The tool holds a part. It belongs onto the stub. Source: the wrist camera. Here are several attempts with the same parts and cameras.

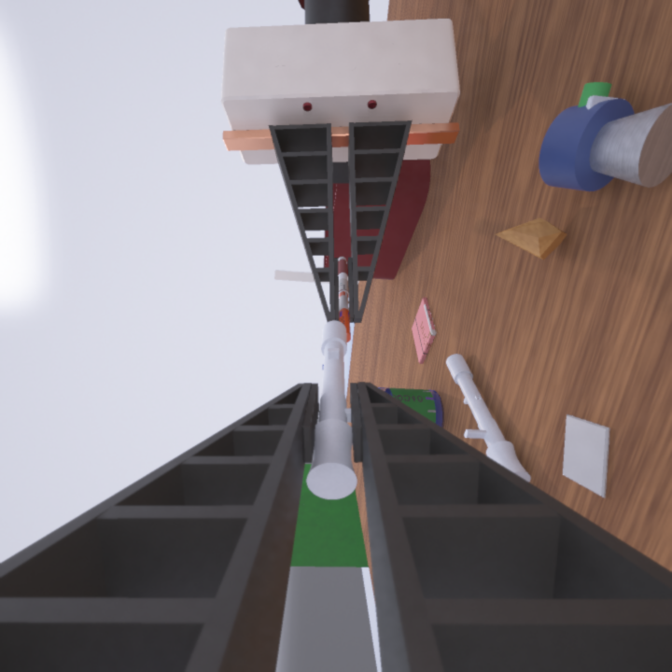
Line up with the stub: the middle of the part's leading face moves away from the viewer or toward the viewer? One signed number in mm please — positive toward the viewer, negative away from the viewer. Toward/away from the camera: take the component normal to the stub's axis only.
-4
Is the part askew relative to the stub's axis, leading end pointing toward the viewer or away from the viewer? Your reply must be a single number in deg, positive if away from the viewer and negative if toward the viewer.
-3
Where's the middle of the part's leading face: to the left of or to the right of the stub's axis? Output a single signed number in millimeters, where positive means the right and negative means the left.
-5
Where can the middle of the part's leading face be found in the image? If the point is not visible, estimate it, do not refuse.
(334, 331)
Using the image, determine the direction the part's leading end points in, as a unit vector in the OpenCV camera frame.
[0.02, -0.44, 0.90]
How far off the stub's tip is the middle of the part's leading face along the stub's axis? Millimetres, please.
2 mm

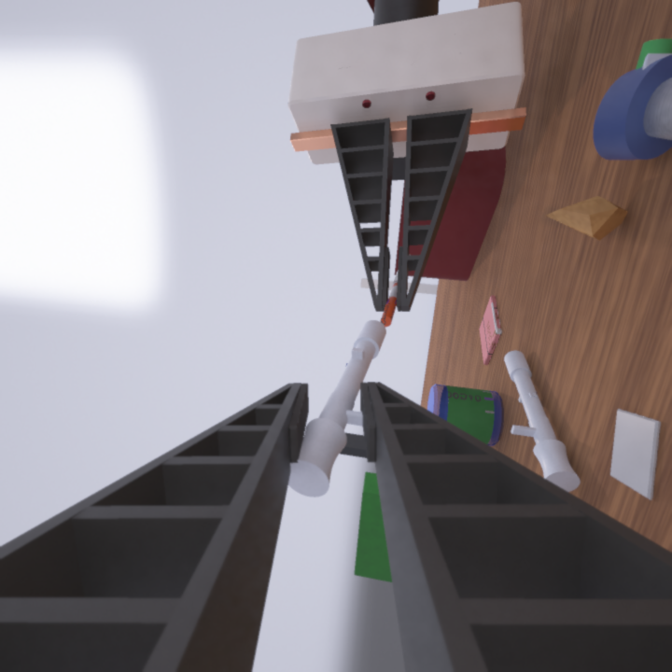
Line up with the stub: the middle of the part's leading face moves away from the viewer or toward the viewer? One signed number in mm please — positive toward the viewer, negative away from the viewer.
1
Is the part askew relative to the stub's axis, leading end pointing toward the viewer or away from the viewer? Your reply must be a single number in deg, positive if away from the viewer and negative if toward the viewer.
-6
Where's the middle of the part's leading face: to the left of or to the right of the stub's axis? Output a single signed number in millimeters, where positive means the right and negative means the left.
-3
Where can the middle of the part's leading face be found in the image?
(374, 330)
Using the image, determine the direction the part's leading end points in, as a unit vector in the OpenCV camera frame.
[0.30, -0.44, 0.85]
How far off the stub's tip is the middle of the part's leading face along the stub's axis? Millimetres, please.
12 mm

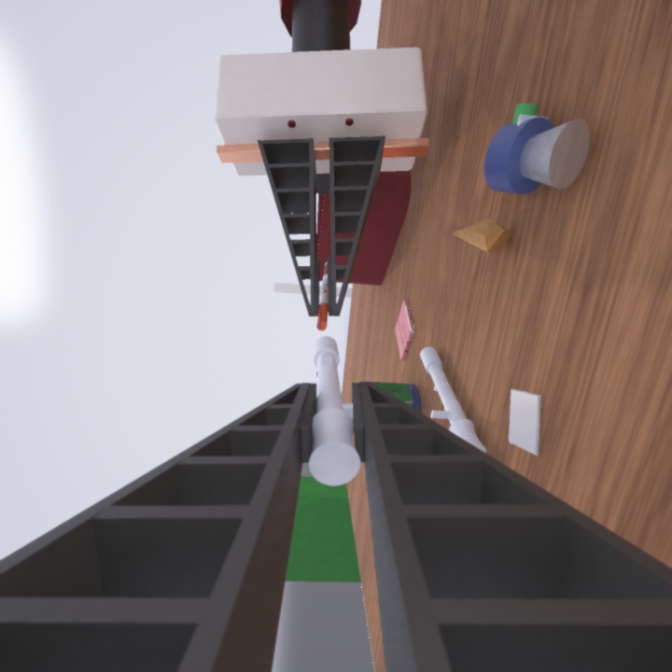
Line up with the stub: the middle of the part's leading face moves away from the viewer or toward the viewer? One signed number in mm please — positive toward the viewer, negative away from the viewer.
1
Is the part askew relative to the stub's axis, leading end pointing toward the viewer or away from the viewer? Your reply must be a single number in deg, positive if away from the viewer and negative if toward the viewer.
4
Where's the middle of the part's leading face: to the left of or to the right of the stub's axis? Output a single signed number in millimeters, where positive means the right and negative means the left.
3
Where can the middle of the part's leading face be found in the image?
(325, 346)
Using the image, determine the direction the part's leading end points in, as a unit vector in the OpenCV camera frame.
[-0.04, -0.30, 0.95]
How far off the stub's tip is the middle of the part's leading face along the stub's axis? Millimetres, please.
24 mm

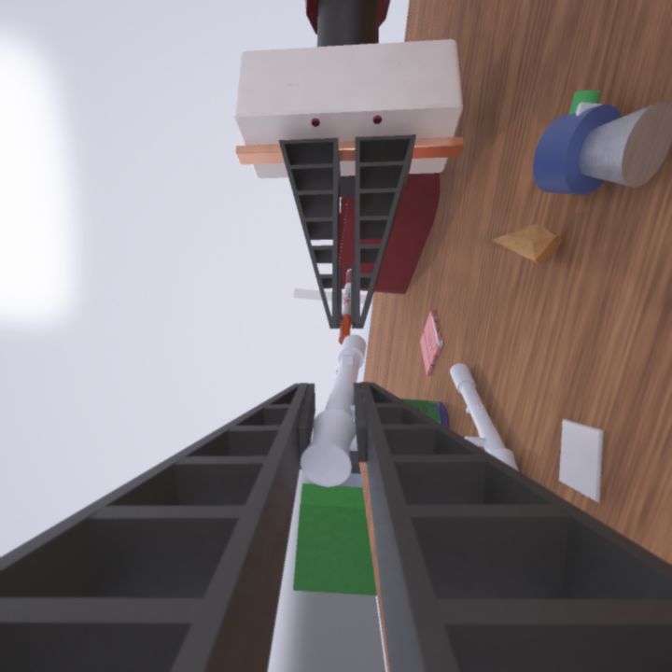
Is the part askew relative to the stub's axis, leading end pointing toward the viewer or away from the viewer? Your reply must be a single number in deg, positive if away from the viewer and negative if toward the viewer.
1
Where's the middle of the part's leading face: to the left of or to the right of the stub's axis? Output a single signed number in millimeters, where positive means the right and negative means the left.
5
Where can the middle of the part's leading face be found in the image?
(354, 345)
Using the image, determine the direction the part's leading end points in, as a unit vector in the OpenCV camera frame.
[0.14, -0.31, 0.94]
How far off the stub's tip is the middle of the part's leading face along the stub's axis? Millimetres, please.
5 mm

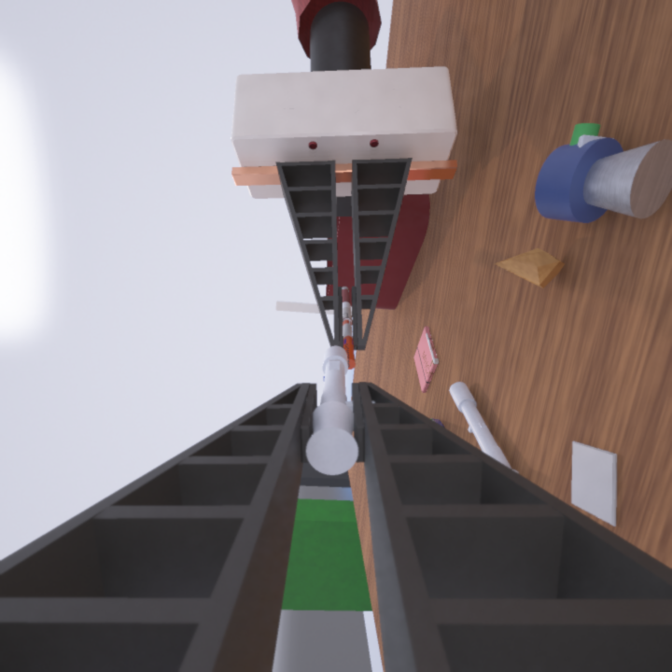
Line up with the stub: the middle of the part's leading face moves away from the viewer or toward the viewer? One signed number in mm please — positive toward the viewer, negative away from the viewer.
-4
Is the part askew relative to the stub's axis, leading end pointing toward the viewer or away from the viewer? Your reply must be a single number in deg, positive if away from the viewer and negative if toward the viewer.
7
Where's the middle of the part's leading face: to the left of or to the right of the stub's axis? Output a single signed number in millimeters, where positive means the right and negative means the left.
-6
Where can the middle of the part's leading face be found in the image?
(335, 357)
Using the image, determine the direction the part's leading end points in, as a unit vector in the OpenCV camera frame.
[0.02, -0.20, 0.98]
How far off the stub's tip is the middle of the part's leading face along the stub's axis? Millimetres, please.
1 mm

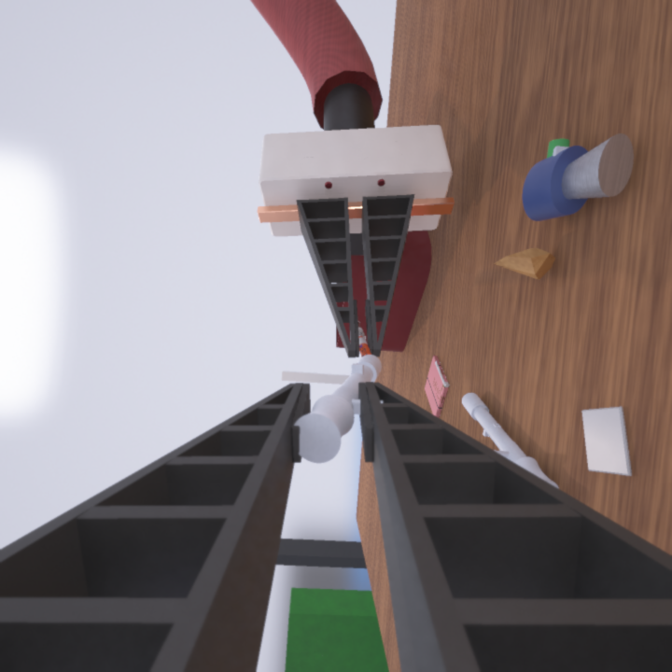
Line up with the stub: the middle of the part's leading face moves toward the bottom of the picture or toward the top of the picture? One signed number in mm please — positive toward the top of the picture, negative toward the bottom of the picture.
0
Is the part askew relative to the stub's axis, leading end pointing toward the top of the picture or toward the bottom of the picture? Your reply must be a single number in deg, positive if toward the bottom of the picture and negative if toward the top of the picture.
0
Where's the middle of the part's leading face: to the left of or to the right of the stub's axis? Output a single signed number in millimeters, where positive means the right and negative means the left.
0
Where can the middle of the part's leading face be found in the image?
(369, 366)
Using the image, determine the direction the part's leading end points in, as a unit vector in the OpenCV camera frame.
[0.25, -0.12, 0.96]
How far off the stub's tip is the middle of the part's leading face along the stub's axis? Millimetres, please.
Hard to tell from nearly end-on: about 1 to 21 mm. A side view would settle it.

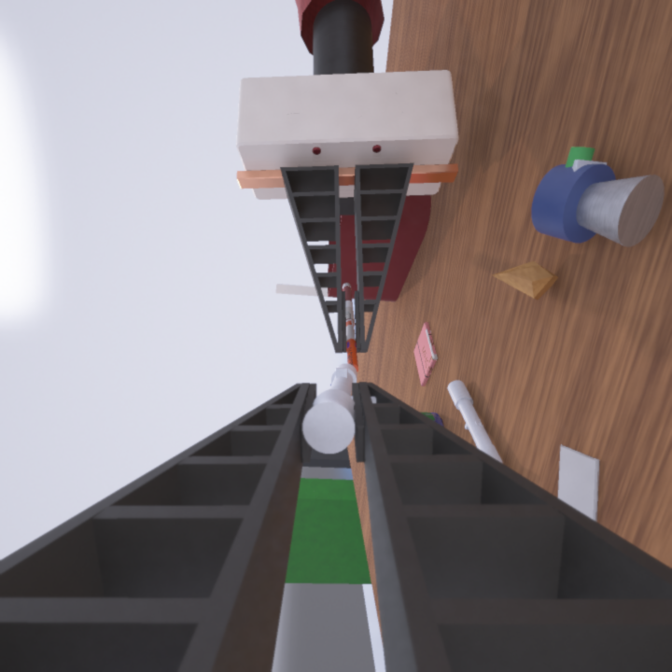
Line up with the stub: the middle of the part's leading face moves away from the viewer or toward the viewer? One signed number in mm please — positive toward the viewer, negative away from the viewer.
-3
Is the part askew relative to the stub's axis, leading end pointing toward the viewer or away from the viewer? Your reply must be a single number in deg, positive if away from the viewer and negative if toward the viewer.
19
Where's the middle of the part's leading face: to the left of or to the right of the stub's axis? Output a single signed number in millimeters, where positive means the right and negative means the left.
-4
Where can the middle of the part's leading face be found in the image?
(345, 374)
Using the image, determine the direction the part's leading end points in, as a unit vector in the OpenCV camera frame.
[0.09, -0.04, 1.00]
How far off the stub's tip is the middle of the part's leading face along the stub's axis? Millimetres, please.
11 mm

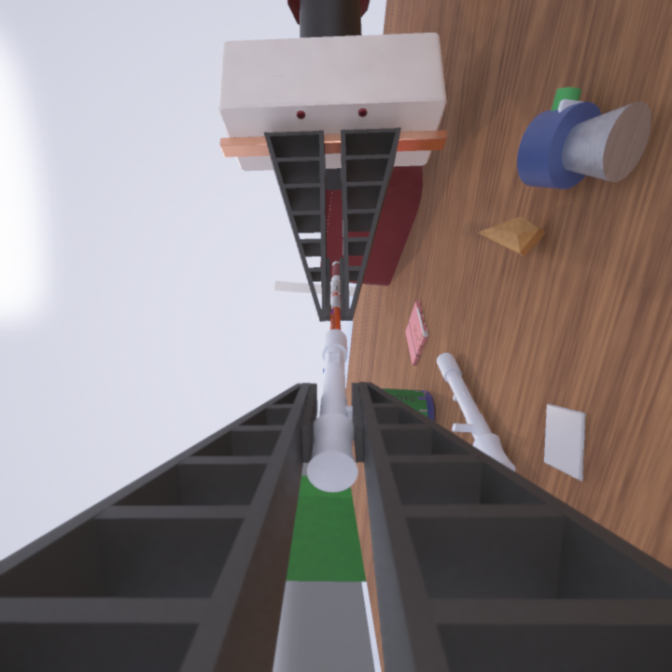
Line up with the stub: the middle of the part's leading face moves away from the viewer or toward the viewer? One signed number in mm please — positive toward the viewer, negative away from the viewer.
0
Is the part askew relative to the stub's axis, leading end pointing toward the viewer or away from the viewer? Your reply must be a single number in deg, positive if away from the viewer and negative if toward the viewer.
0
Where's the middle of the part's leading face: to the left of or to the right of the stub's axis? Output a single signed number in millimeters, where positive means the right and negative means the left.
0
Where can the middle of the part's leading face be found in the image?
(335, 339)
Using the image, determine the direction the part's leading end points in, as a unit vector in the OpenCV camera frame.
[0.02, -0.36, 0.93]
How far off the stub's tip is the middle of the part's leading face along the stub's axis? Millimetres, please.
8 mm
